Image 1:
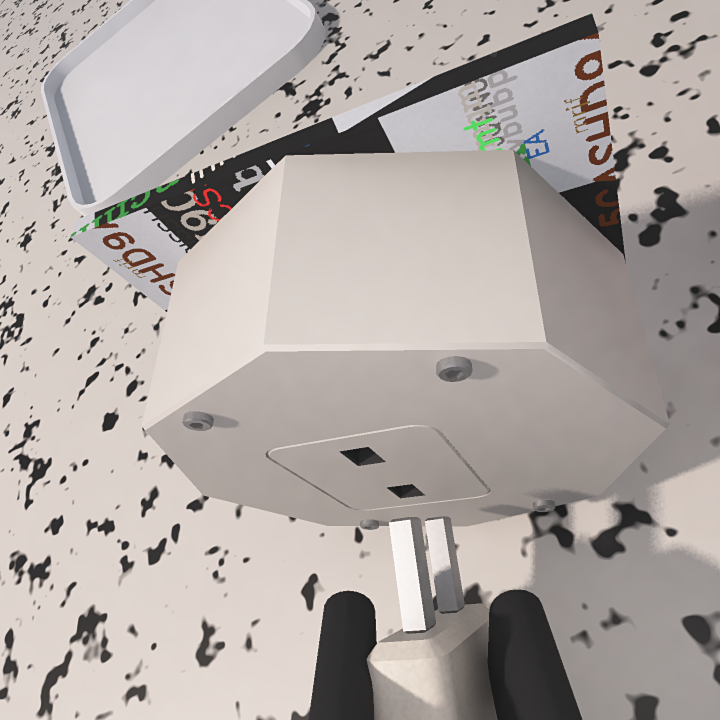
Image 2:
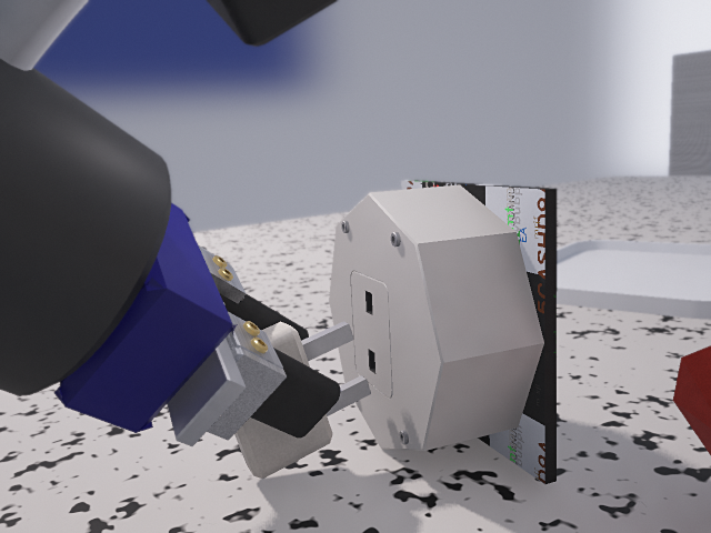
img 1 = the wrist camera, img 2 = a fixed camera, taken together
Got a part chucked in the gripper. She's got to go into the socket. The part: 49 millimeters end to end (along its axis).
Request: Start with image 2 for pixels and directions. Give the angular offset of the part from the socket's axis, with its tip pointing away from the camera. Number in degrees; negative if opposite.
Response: -3

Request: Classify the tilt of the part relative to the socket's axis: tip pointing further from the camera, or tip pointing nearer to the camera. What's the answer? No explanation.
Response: nearer

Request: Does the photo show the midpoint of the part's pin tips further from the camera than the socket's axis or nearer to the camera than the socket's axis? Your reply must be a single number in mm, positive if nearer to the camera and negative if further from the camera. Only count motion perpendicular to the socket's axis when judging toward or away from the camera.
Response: 2.5

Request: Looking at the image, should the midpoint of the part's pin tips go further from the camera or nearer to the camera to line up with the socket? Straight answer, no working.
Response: further

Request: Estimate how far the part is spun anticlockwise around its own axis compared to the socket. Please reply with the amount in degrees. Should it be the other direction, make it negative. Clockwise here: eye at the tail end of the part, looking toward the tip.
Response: -1

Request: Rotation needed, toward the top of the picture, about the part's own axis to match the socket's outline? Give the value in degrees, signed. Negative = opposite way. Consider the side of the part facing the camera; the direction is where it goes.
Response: 1

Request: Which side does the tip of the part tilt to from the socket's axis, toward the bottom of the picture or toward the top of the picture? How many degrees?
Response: up, 15 deg

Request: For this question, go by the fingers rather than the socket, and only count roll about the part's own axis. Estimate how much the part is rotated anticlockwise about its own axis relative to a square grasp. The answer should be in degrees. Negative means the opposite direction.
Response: 20
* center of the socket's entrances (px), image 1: [386, 475]
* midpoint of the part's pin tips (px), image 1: [422, 517]
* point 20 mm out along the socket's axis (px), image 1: [386, 581]
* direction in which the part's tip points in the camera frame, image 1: [-0.12, -0.95, 0.30]
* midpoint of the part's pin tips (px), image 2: [358, 357]
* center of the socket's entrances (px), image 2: [370, 332]
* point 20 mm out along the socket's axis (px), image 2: [318, 341]
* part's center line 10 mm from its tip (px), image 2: [333, 369]
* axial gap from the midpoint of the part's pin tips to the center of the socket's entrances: 7.2 mm
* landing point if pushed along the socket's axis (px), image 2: [377, 354]
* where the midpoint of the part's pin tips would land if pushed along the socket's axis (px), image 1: [421, 482]

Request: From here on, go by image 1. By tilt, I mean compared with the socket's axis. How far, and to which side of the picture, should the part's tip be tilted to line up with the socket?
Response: 7° to the right

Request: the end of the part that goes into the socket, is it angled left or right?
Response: left
